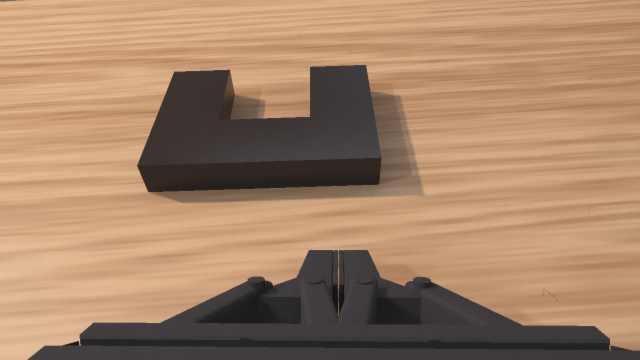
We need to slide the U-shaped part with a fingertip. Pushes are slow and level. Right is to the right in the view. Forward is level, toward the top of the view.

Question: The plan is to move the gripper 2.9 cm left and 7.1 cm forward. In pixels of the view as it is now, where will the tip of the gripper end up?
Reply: [269, 134]

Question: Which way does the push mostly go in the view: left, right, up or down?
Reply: up

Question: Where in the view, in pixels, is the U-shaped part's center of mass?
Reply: [266, 129]

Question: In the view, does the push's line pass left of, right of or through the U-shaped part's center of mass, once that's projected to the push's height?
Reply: Through it

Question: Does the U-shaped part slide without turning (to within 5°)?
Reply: Yes

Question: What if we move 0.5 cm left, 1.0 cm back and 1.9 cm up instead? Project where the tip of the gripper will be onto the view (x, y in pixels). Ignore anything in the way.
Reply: [323, 254]
